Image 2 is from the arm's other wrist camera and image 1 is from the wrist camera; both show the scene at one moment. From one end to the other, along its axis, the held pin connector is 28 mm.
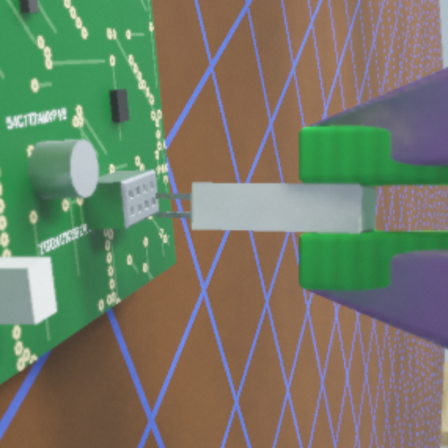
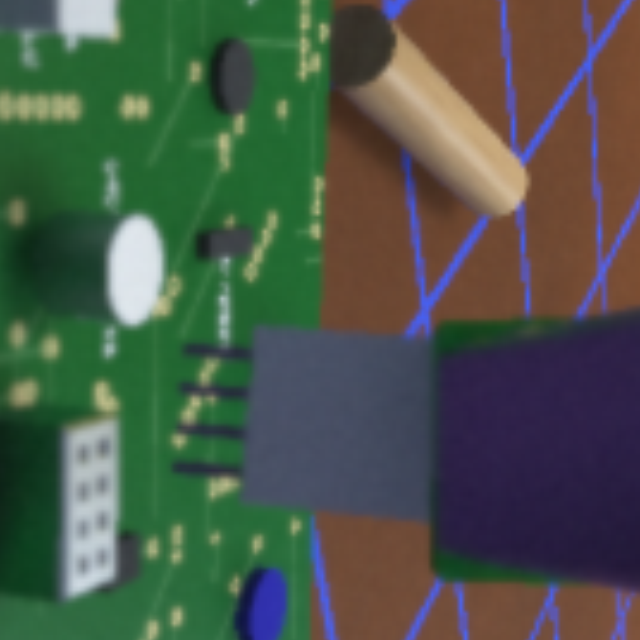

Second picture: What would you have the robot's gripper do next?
Tilt the held pin connector's tail end 2° farther from the camera, pivoting on its tip. Twist it 11° counterclockwise, as seen from its tail end. Shift the held pin connector 7.2 mm down in the image and 1.6 mm farther from the camera. Then push it straight in.
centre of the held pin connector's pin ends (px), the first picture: (168, 205)
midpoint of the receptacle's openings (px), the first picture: (142, 197)
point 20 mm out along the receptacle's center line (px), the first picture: (272, 194)
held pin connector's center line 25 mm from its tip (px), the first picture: (345, 208)
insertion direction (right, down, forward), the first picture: [-0.98, 0.02, 0.21]
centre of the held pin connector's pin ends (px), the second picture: (190, 409)
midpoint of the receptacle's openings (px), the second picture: (93, 506)
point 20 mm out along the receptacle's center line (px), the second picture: (369, 544)
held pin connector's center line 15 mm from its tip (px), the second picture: (402, 427)
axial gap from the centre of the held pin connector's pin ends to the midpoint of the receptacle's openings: 7.0 mm
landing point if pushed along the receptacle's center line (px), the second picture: (95, 397)
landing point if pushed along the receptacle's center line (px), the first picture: (121, 206)
